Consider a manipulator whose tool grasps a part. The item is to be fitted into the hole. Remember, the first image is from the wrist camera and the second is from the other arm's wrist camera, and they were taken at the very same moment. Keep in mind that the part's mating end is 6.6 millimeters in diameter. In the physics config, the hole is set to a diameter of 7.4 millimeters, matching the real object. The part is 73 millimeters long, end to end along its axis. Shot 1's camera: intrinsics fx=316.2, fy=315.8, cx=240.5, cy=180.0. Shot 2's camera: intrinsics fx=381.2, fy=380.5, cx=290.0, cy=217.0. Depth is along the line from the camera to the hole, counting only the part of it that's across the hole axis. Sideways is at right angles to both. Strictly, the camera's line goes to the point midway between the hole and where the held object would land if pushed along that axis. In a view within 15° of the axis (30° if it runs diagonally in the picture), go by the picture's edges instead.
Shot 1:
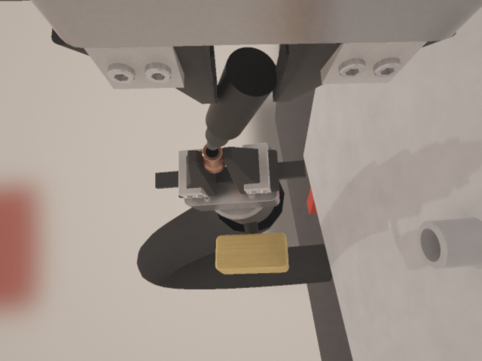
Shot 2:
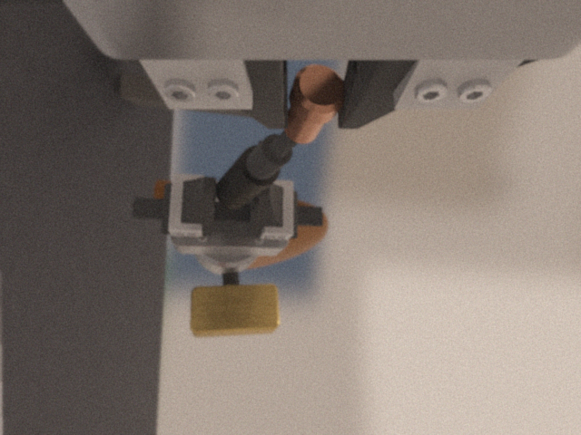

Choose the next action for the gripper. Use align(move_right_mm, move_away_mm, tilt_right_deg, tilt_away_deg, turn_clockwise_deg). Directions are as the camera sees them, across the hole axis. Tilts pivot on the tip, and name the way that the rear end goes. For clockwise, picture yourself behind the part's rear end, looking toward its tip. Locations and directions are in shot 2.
align(1.2, -1.0, 12, 6, 0)
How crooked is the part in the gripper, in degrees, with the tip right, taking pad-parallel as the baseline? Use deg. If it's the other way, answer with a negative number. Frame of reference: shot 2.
14
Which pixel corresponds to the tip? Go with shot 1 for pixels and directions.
(212, 144)
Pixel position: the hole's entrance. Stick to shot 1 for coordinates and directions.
(212, 151)
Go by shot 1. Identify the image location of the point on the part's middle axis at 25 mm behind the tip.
(221, 127)
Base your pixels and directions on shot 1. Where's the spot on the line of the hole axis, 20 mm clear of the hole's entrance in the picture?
(209, 139)
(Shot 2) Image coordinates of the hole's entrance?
(301, 127)
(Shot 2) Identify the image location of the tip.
(293, 134)
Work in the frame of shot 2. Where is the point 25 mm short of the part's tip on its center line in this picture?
(266, 159)
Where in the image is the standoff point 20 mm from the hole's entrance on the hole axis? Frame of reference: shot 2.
(289, 151)
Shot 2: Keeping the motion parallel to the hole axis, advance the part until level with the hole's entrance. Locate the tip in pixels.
(298, 123)
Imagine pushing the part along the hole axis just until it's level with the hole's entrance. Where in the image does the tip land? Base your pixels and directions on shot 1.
(213, 149)
